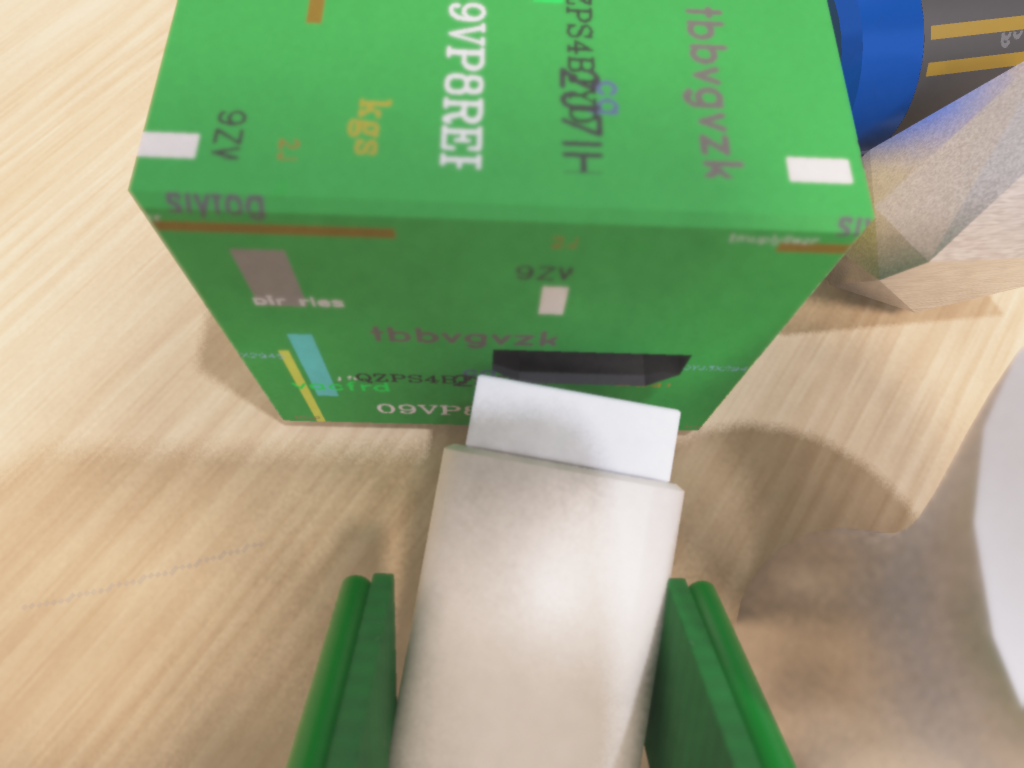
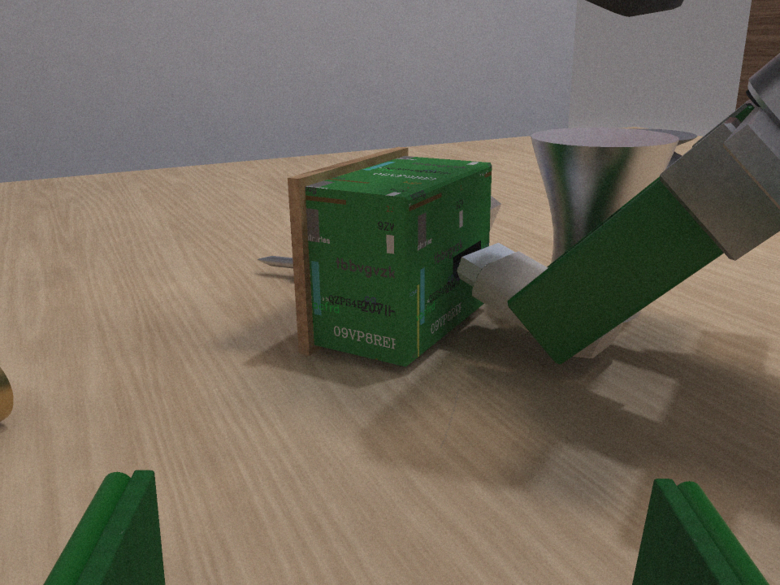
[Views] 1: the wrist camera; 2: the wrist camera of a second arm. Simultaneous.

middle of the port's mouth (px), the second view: (467, 261)
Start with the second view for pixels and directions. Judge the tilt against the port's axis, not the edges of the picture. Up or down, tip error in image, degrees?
Up 21°
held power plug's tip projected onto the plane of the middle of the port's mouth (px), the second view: (465, 259)
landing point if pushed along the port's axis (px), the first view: (574, 364)
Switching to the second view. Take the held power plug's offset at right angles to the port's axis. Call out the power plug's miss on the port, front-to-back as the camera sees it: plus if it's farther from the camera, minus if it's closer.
-2 mm
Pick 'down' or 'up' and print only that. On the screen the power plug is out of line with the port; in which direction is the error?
up
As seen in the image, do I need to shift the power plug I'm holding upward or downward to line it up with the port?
downward
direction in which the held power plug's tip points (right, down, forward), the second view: [-0.74, -0.50, 0.46]
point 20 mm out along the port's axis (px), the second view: (524, 270)
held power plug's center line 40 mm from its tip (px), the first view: (514, 747)
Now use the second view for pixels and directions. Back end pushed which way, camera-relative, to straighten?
Away from the camera.
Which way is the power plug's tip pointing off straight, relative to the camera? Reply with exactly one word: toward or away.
away
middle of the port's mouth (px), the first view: (587, 369)
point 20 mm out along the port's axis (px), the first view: (593, 536)
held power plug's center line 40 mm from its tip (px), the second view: (580, 323)
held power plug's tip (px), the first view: (575, 394)
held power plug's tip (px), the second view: (476, 260)
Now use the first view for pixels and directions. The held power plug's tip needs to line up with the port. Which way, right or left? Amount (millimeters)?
right, 1 mm
